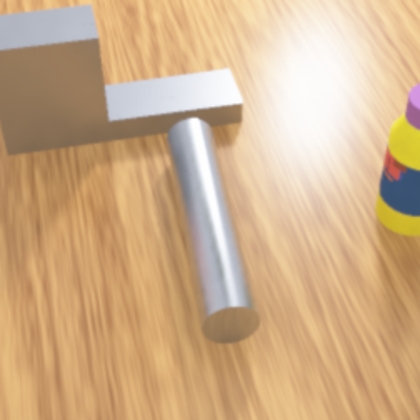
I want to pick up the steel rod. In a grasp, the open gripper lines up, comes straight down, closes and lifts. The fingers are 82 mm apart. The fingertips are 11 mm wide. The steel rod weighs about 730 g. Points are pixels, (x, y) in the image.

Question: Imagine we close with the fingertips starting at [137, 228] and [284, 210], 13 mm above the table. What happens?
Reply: It's held firmly, and lifts cleanly.
